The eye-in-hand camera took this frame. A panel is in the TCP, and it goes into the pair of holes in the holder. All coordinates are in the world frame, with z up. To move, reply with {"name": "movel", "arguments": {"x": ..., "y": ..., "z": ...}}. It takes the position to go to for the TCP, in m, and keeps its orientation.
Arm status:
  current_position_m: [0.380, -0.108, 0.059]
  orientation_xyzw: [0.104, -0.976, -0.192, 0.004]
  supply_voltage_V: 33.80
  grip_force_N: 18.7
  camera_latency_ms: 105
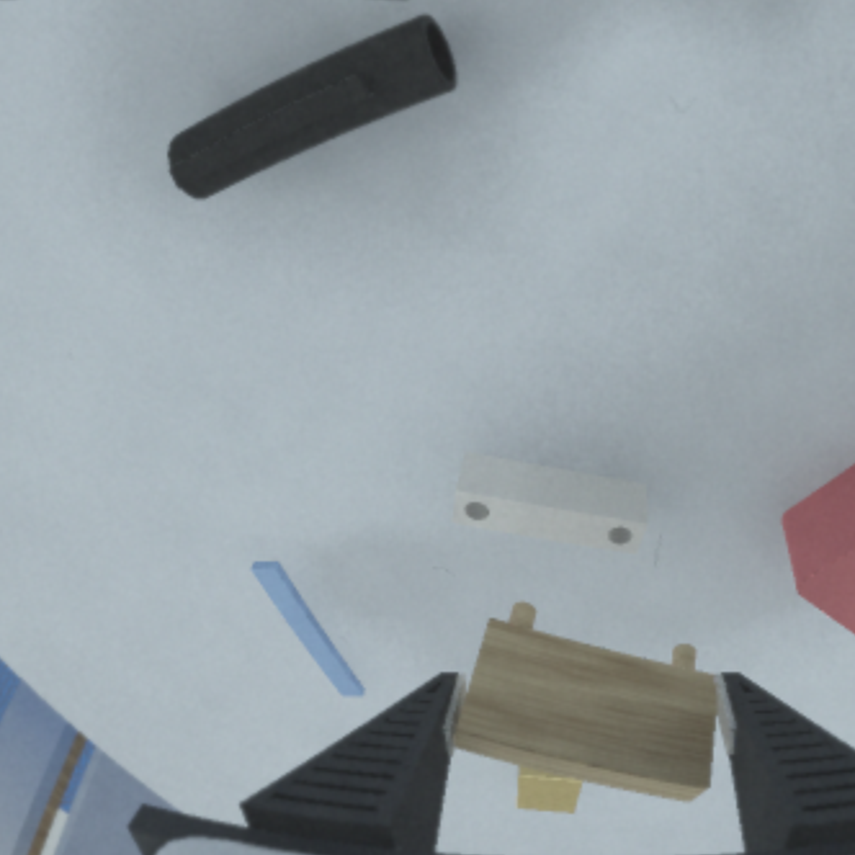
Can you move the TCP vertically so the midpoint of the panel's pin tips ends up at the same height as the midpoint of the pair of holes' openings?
{"name": "movel", "arguments": {"x": 0.380, "y": -0.108, "z": 0.030}}
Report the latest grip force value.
18.7 N
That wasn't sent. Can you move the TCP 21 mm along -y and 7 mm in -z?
{"name": "movel", "arguments": {"x": 0.380, "y": -0.129, "z": 0.052}}
